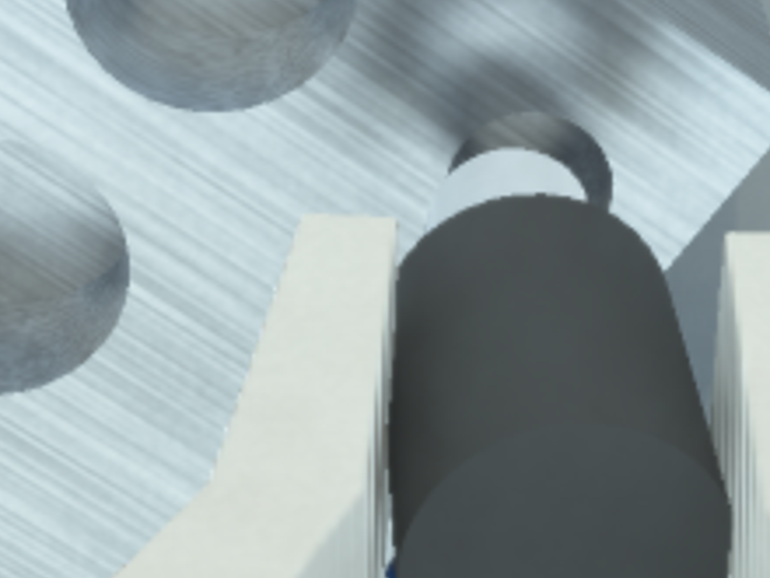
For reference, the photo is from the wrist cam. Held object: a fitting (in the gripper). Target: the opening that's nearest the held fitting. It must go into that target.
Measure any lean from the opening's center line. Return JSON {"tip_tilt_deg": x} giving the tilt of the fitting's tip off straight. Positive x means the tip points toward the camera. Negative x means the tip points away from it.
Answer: {"tip_tilt_deg": 2}
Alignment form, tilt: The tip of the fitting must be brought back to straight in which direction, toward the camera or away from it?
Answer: The tip must be brought back 2° away from the camera.
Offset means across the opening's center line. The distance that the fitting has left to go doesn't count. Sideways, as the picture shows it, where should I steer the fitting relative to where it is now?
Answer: Further right
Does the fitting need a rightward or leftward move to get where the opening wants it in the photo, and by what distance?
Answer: Rightward, 1.8 mm
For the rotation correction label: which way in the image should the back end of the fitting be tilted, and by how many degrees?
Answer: Left, 3°
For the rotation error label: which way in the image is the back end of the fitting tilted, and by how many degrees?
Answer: Right, 3°
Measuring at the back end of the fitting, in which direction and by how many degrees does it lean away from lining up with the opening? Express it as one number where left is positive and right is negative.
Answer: -3°
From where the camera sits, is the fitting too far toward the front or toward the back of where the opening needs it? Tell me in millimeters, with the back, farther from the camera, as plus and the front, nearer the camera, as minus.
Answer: -2.3 mm
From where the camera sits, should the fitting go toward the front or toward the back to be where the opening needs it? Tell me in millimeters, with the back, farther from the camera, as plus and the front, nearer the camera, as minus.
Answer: +2.3 mm
